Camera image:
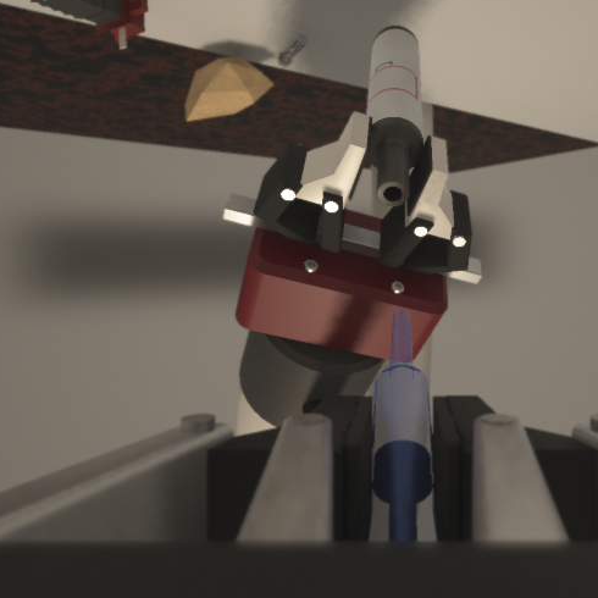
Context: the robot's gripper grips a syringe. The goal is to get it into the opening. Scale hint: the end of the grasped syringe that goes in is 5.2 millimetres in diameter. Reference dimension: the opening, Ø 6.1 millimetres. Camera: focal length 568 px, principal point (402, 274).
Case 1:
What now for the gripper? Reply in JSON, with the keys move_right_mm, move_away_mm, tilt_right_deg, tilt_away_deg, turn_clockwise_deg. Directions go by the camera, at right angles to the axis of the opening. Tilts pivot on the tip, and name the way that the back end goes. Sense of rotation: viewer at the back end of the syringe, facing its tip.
{"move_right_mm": -2.8, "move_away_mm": 4.2, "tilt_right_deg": 0, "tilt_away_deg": 13, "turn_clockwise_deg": 0}
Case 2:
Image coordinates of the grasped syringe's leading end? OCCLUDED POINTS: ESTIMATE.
(401, 315)
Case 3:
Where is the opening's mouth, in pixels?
(392, 194)
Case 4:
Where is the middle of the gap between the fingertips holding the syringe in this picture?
(402, 453)
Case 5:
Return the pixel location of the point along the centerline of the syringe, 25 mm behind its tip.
(401, 386)
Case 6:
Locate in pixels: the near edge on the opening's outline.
(392, 186)
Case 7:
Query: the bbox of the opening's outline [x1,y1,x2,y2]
[383, 186, 402, 201]
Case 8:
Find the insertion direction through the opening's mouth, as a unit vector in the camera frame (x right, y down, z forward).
[0.00, -0.71, 0.71]
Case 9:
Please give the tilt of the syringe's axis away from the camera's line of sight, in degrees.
36
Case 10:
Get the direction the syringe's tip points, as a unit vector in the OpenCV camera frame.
[-0.01, -0.53, 0.85]
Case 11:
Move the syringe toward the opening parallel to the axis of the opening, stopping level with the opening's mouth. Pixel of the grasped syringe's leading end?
(401, 183)
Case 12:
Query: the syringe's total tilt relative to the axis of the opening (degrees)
13
